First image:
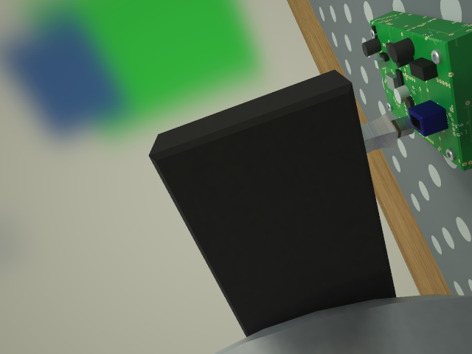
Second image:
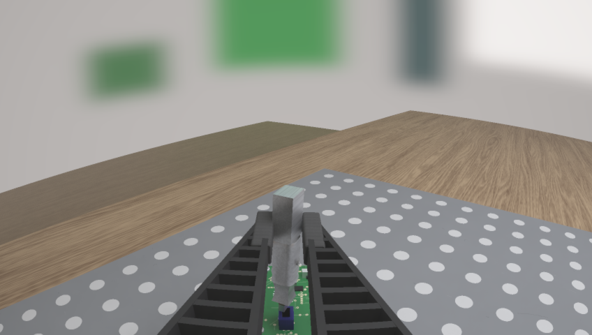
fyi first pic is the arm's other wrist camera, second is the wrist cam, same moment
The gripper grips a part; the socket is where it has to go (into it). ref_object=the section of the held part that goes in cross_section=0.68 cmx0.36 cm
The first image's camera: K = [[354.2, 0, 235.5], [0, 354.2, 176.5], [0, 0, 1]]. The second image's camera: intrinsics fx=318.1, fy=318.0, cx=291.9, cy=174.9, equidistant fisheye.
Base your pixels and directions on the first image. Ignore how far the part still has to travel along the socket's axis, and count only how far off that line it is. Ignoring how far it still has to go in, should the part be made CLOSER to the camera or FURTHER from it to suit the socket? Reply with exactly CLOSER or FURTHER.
CLOSER
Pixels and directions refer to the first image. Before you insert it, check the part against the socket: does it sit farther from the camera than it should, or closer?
Farther
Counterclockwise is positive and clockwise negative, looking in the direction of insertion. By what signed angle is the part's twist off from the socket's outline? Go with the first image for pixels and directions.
-24°
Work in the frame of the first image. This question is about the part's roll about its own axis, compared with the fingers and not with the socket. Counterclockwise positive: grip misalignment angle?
-24°
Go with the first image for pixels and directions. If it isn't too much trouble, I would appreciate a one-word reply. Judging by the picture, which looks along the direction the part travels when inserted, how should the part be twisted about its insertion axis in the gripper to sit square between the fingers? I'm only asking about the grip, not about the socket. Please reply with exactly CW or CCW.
CCW
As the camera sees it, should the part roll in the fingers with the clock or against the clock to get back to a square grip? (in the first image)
against the clock
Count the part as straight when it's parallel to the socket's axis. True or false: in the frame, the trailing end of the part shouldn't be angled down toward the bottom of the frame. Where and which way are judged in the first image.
False
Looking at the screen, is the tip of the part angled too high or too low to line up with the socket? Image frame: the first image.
Too low
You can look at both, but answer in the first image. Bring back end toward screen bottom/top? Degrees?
Toward screen bottom, 4°
